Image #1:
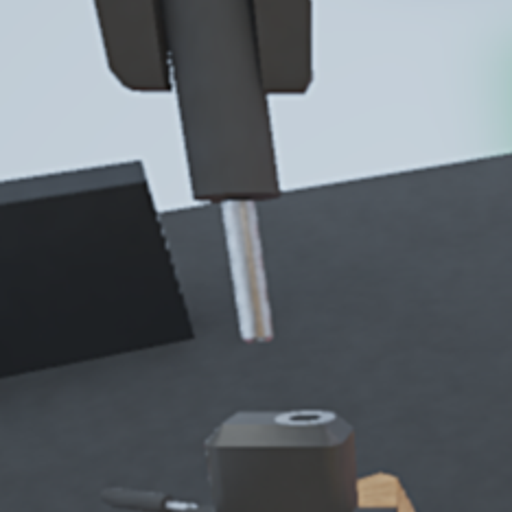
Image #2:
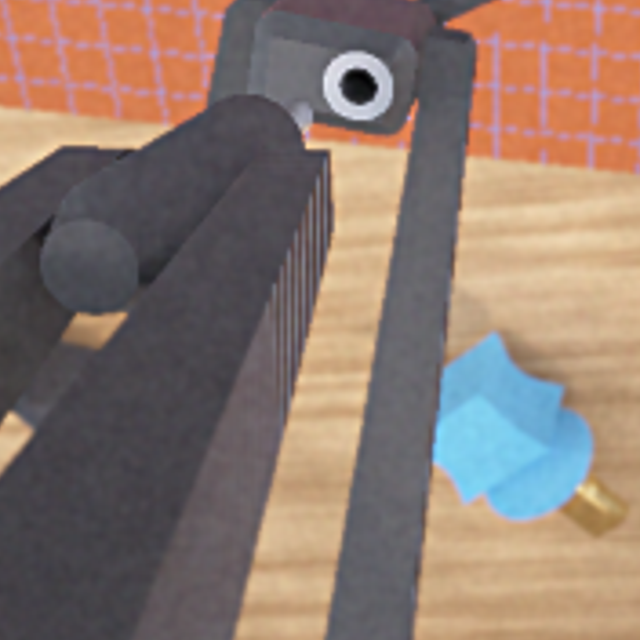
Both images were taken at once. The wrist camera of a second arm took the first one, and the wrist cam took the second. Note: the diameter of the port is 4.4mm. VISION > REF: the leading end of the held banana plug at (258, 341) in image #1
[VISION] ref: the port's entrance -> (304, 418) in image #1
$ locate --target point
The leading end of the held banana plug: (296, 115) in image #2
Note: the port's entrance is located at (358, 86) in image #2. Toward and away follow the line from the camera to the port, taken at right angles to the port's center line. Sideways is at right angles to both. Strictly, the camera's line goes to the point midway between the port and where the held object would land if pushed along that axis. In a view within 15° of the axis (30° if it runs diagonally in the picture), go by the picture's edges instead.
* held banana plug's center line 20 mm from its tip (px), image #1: (235, 181)
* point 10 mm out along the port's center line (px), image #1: (298, 344)
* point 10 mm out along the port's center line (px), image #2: (343, 112)
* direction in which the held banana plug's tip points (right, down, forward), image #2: [0.05, -0.28, 0.96]
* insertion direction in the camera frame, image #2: [0.00, -0.38, 0.92]
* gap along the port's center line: 11 mm
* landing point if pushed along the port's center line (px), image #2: (314, 88)
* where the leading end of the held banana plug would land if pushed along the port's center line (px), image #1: (267, 420)
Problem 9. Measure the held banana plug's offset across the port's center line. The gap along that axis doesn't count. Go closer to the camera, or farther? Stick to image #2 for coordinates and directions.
Closer.
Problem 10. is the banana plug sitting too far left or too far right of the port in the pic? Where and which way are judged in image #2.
too far left
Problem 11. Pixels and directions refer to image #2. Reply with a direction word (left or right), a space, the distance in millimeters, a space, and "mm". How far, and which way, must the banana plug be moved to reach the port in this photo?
right 4 mm
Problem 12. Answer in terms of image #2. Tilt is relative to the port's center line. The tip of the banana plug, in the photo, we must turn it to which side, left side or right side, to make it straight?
left
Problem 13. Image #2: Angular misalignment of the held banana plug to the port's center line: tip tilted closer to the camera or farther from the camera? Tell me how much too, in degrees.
4° farther
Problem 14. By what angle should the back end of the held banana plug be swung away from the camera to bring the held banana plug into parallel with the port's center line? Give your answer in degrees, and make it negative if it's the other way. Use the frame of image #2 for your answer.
4
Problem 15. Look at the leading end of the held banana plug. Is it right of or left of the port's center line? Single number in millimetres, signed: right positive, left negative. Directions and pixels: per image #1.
-5
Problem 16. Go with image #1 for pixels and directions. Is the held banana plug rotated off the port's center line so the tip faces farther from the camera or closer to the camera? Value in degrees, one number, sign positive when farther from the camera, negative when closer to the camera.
-7
